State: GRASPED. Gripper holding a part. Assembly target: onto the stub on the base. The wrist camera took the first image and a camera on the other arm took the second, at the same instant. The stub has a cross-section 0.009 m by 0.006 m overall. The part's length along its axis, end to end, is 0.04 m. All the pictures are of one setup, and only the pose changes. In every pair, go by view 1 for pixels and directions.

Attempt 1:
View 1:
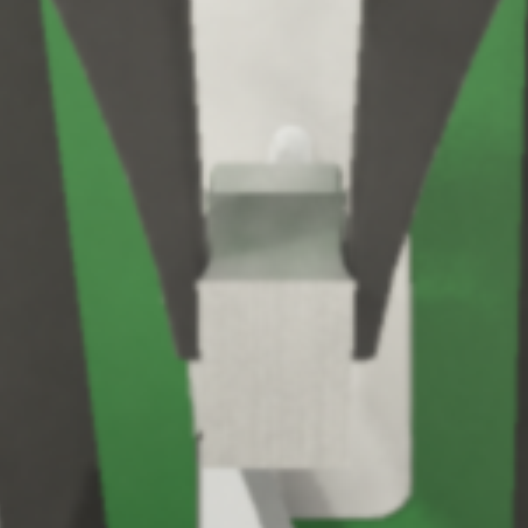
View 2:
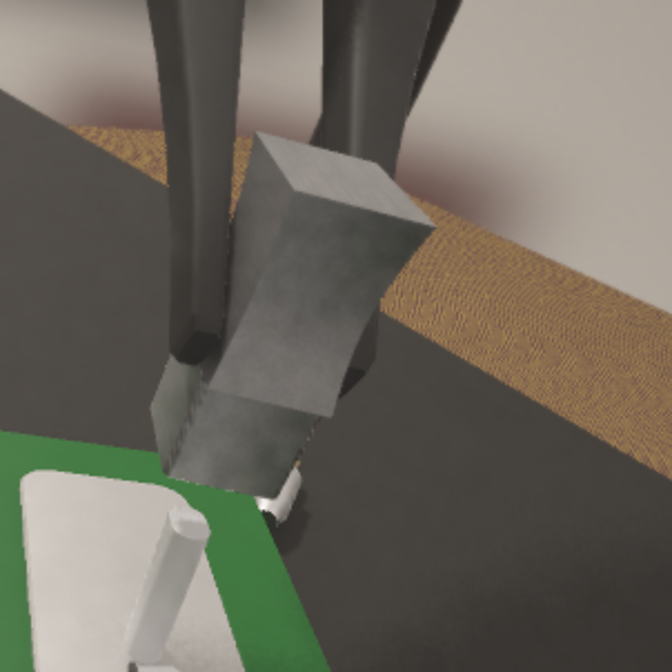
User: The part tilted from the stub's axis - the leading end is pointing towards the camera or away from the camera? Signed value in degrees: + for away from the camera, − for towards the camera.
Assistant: -1

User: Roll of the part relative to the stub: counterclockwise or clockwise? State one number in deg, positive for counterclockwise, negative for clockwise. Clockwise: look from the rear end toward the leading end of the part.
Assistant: -3

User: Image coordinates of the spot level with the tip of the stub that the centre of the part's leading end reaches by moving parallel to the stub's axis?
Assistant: (281, 202)

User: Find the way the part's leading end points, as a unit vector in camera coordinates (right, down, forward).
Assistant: [0.00, -0.52, 0.85]

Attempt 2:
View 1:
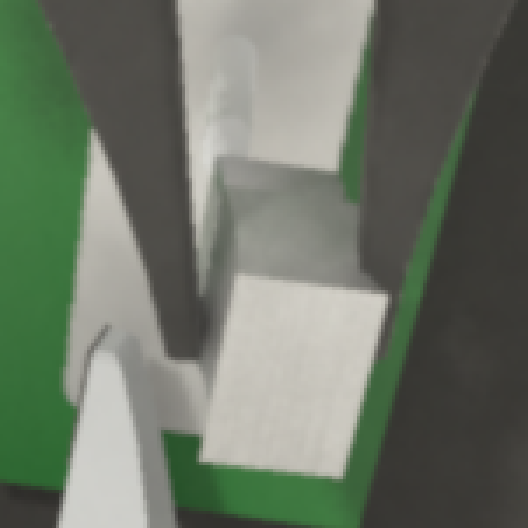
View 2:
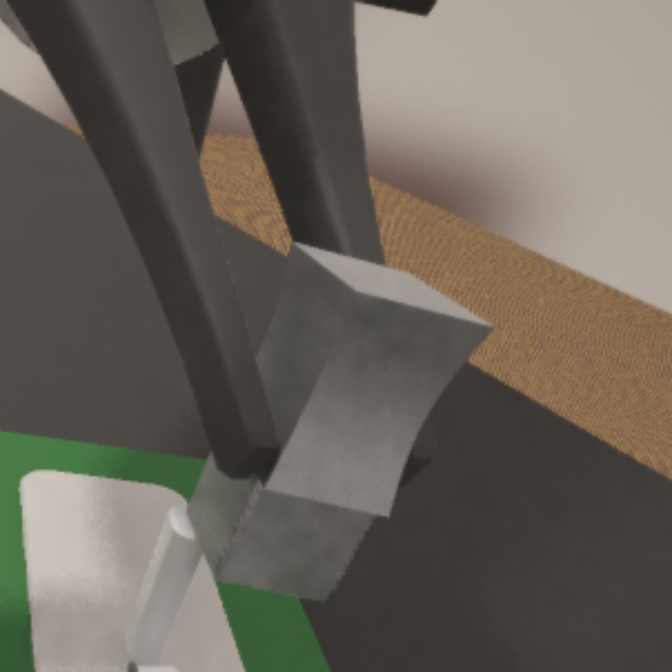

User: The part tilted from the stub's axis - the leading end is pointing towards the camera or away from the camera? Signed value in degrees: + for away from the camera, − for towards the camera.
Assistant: 5

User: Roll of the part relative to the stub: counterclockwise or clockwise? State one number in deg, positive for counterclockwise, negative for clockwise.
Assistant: -1

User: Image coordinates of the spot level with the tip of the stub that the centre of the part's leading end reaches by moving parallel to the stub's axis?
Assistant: (265, 223)

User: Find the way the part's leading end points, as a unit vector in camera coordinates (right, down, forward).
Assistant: [-0.08, -0.53, 0.84]

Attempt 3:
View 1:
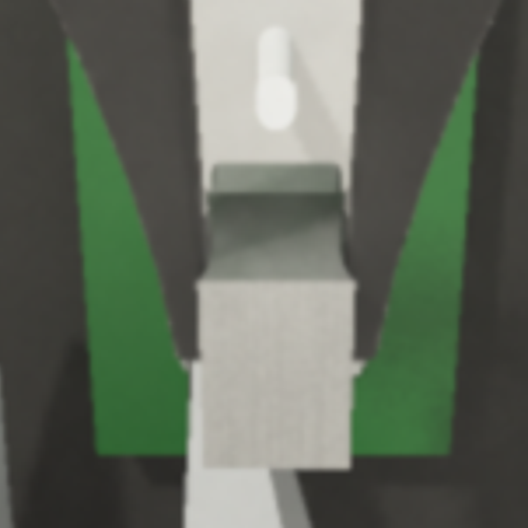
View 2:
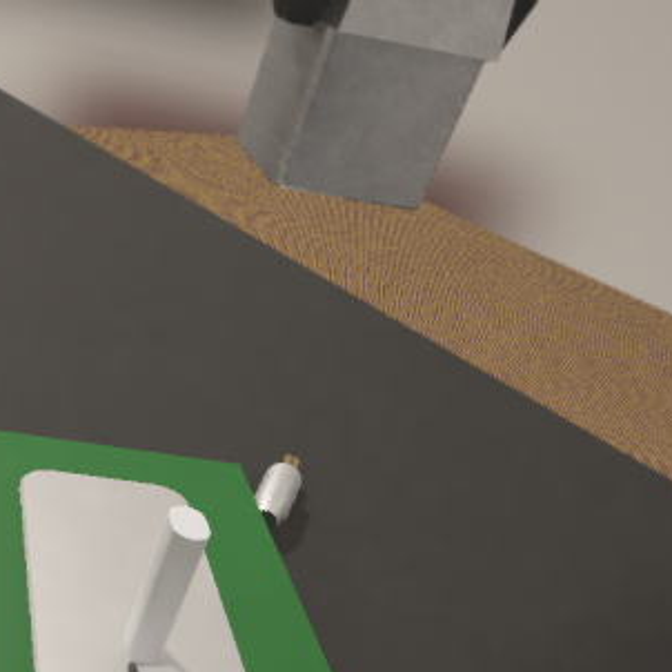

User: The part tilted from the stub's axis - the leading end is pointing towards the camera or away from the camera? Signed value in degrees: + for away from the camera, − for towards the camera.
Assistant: 0

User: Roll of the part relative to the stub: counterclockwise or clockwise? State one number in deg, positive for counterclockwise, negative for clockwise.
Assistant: 0

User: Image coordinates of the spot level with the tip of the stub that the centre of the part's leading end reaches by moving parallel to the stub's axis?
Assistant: (276, 103)

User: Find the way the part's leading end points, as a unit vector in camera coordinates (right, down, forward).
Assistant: [0.00, -0.52, 0.85]

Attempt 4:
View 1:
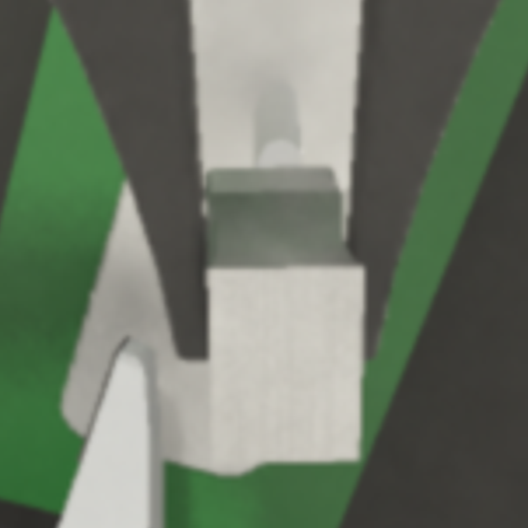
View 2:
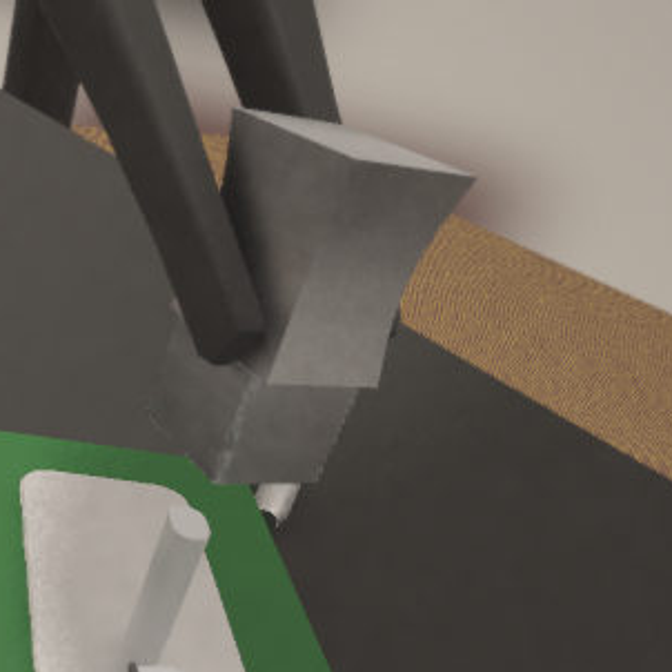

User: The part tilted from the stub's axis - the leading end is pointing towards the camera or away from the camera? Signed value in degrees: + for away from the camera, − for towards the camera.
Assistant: 2

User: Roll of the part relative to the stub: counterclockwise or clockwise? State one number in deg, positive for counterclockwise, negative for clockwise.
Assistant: 18

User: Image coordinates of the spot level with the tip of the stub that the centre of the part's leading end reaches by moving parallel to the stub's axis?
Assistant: (269, 194)

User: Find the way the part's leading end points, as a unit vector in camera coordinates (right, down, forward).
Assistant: [-0.05, -0.48, 0.88]

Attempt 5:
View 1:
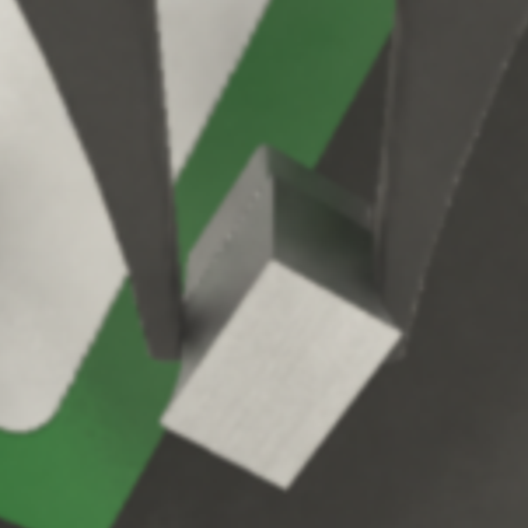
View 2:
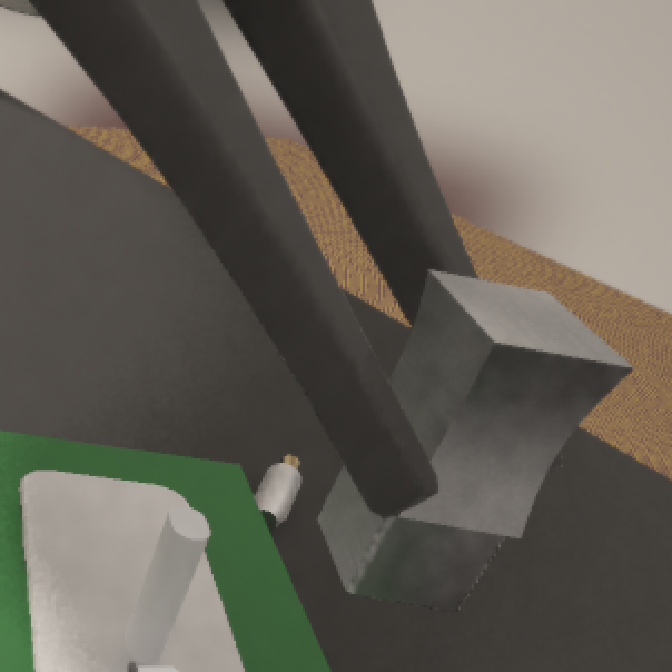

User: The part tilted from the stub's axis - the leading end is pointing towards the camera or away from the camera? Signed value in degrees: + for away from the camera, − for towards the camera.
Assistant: 0

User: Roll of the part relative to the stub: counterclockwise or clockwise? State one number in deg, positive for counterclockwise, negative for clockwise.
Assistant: -4

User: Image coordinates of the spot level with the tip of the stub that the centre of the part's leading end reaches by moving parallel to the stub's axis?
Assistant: (278, 231)

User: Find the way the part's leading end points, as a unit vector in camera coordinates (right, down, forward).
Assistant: [0.00, -0.52, 0.85]

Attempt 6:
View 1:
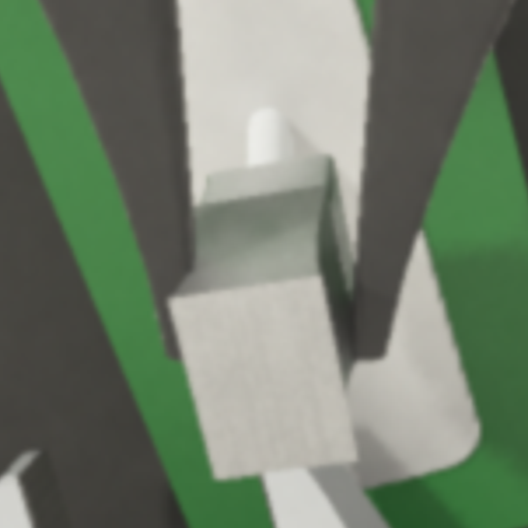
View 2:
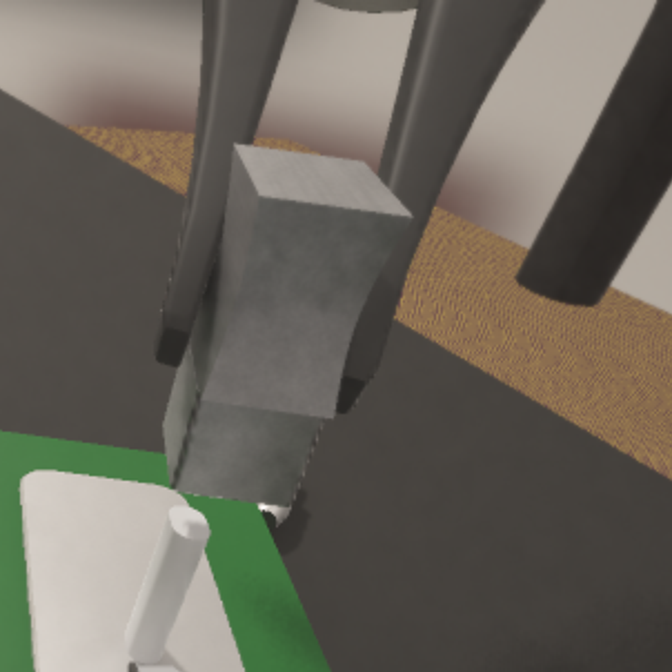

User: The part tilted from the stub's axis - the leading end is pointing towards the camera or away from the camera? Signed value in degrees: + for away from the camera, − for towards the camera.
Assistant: -1

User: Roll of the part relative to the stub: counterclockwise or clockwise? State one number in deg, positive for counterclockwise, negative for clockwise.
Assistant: -6

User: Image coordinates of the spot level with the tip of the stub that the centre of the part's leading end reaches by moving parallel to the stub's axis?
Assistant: (283, 199)

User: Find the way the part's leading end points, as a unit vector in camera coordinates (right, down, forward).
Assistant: [0.05, -0.54, 0.84]
